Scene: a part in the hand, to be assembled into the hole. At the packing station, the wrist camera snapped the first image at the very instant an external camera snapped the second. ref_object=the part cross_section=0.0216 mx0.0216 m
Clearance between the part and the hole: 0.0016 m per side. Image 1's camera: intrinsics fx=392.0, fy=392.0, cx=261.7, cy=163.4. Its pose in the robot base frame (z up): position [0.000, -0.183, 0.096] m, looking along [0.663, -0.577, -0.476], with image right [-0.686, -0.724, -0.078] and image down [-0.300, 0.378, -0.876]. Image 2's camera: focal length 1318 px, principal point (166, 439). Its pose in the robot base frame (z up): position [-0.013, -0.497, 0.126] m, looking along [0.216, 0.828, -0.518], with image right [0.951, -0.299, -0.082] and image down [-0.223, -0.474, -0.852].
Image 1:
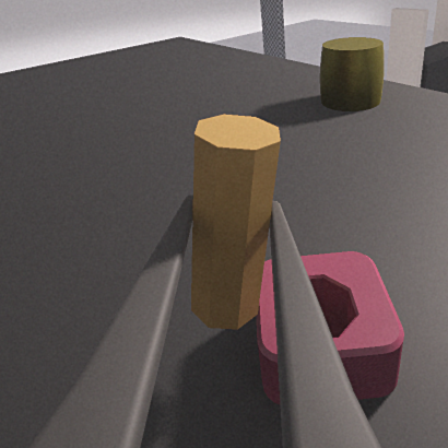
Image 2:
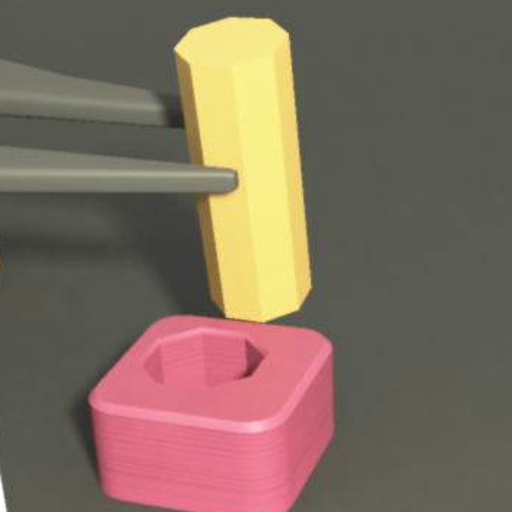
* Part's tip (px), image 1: (225, 301)
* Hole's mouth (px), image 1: (314, 304)
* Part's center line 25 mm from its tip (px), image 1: (229, 242)
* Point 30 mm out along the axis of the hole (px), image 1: (313, 232)
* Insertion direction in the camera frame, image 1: [0.08, 0.88, 0.48]
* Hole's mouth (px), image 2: (202, 356)
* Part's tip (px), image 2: (261, 292)
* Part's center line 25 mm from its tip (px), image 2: (249, 199)
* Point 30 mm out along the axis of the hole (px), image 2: (193, 228)
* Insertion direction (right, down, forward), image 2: [0.08, 0.85, 0.52]
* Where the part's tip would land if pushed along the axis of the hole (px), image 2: (261, 300)
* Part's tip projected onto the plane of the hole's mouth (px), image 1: (226, 306)
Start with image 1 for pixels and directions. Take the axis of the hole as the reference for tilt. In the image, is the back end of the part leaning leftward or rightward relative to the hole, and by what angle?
Rightward, 10°
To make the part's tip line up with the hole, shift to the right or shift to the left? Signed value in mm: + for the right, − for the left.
+29.5
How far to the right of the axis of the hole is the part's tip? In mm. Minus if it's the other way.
-29.5
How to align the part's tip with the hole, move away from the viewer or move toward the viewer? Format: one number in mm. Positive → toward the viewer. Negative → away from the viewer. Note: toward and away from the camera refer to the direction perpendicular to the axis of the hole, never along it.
+3.3
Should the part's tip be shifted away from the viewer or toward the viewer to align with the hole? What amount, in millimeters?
3.3 mm toward
